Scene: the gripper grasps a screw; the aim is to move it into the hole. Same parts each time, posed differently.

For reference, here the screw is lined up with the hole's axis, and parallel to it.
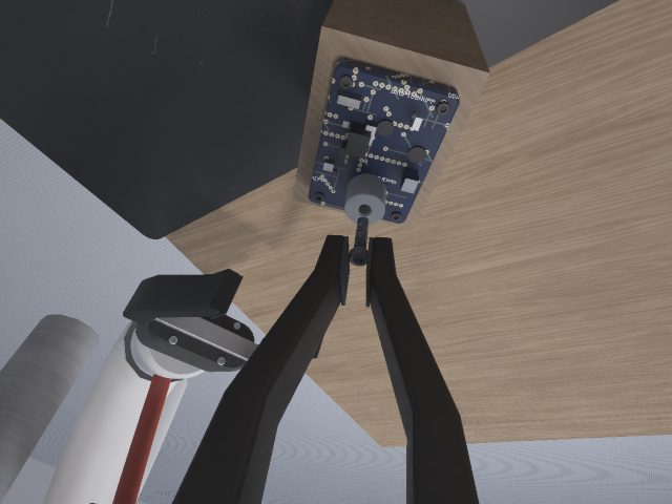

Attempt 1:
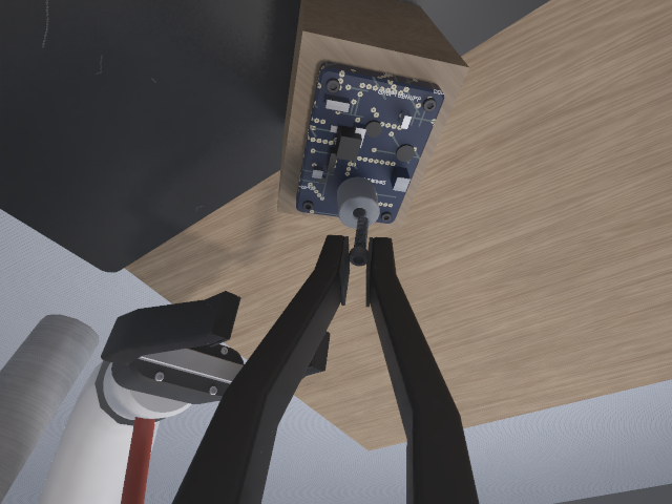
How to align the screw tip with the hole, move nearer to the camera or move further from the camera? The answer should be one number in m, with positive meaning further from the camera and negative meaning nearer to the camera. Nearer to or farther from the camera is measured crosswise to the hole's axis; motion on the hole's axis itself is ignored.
-0.001

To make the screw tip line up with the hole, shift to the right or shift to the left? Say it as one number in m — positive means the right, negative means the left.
-0.001

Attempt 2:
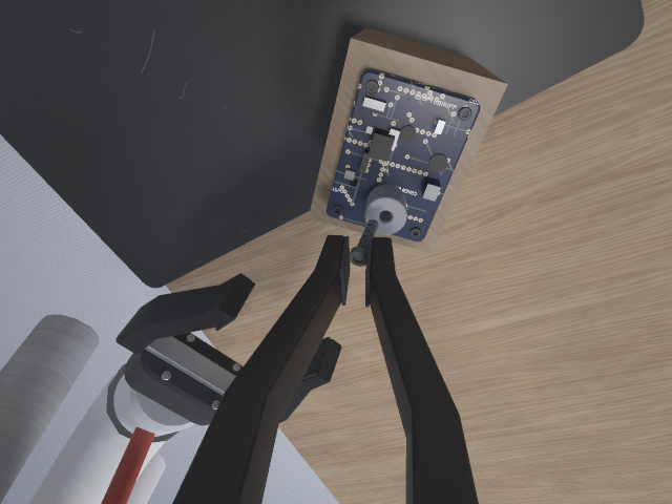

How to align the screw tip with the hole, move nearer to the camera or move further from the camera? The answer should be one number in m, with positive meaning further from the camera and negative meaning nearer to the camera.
-0.002

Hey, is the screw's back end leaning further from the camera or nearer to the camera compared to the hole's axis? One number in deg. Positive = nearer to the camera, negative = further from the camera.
-11

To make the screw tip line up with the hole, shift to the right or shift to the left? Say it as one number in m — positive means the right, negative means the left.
+0.005

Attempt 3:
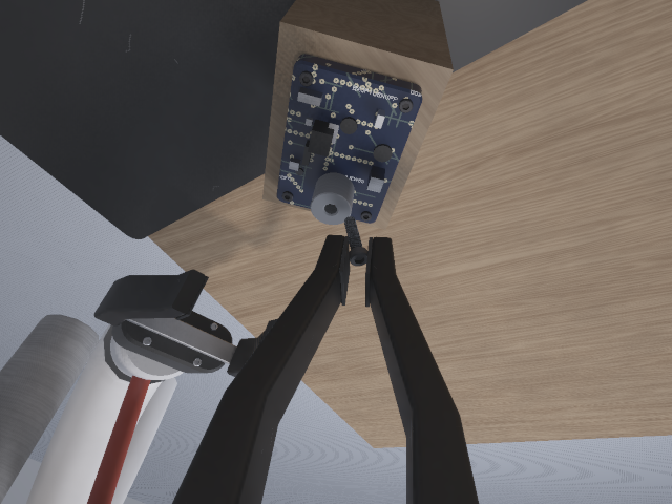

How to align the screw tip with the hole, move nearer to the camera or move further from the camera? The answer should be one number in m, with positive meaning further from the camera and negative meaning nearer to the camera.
-0.001

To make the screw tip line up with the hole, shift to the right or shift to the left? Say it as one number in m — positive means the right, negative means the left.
-0.009

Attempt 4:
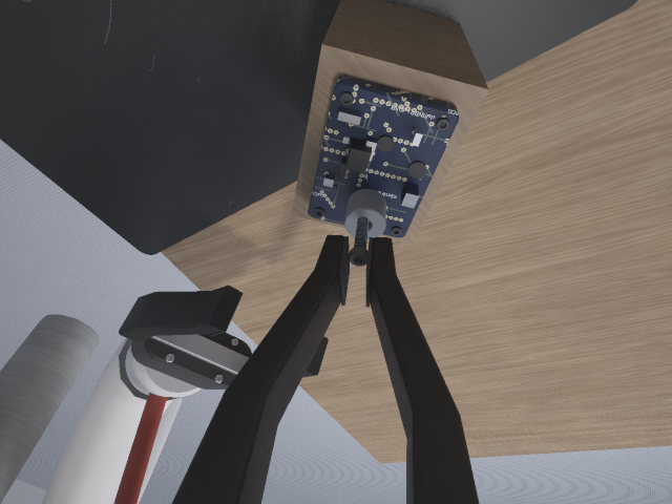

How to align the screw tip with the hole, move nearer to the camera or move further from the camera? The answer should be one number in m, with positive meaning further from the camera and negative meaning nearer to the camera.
+0.004

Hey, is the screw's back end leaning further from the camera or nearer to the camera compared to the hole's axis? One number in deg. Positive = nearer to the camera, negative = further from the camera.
-2

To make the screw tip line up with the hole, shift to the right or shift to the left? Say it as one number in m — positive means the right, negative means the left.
+0.001
